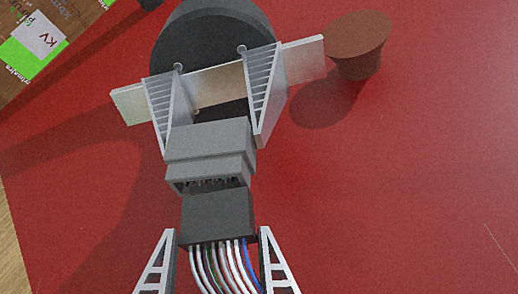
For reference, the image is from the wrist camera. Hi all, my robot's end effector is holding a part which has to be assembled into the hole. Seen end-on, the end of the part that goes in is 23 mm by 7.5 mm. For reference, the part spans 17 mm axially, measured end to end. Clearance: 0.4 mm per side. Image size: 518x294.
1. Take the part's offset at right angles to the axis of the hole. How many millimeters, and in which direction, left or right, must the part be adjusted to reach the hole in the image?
3.9 mm, left

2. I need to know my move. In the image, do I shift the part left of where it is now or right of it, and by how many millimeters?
Left of it, 3.9 mm

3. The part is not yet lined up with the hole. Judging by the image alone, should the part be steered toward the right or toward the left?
Toward the left

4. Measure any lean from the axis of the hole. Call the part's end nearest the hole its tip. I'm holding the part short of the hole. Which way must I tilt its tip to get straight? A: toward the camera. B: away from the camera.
B

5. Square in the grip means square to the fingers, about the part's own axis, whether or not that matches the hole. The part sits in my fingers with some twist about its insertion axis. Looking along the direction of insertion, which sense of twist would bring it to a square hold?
Clockwise

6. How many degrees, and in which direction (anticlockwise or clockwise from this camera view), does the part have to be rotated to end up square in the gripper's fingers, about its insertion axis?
17°, clockwise

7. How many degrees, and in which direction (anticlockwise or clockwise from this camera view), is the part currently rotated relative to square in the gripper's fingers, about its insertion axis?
17°, anticlockwise

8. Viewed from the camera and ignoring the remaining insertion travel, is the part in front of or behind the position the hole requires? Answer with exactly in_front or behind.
in_front

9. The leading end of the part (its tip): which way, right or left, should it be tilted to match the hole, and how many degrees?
Right, 6°

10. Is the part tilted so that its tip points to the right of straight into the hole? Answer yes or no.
no

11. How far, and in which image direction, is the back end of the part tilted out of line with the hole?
6° to the right
